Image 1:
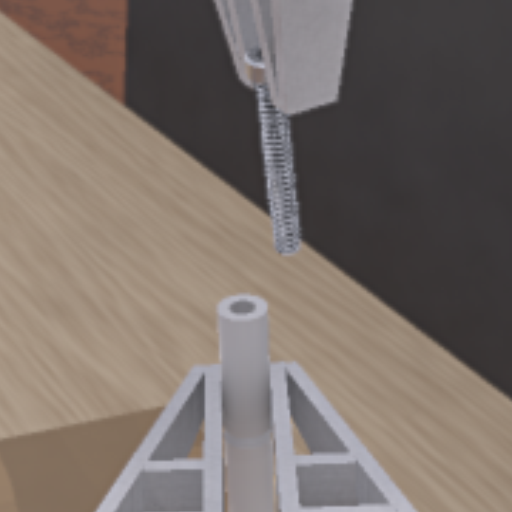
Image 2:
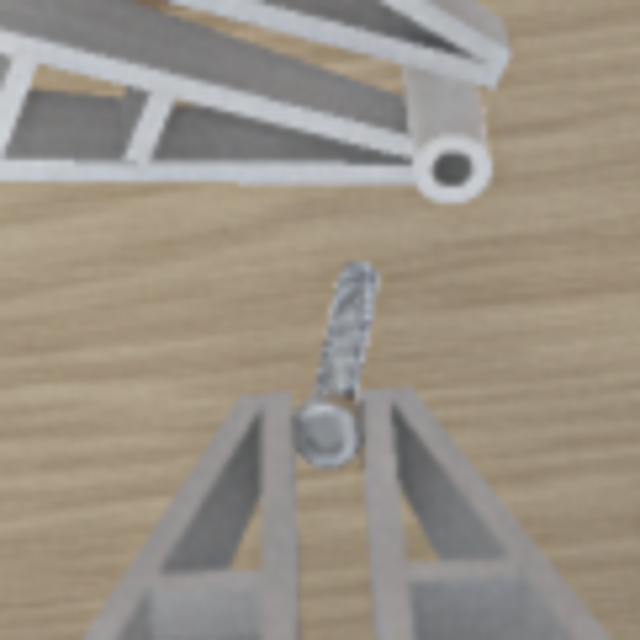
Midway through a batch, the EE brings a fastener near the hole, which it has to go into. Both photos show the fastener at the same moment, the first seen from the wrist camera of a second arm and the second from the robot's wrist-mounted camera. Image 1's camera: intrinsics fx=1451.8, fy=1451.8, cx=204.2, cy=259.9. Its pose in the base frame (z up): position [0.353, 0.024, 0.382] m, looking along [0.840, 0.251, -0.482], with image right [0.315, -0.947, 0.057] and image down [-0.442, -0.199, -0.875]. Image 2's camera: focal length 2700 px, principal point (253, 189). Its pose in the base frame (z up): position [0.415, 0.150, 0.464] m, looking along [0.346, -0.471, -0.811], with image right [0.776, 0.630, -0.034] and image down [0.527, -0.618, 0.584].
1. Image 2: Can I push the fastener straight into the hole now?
No. Swing the fastener's rear end 6 deg right and 8 deg farther from the camera, pivoting on its tip. Shift the fastener 0.008 m right and 0.002 m closer to the camera. Then push it straight in.
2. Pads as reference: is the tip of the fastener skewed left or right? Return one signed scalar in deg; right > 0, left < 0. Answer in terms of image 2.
+7
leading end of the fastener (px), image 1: (287, 248)
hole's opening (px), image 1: (242, 307)
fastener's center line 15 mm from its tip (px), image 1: (276, 136)
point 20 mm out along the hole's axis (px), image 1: (235, 154)
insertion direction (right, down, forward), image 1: [0.05, 0.87, 0.48]
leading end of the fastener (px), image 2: (358, 277)
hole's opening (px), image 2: (452, 169)
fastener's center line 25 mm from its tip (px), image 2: (326, 439)
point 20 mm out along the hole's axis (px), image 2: (471, 310)
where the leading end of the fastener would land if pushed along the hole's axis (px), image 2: (353, 201)
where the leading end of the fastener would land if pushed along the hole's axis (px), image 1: (289, 332)
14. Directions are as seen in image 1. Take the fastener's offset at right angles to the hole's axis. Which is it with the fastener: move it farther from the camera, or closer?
Move it farther from the camera, 6 mm.
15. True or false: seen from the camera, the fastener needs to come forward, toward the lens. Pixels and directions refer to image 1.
False
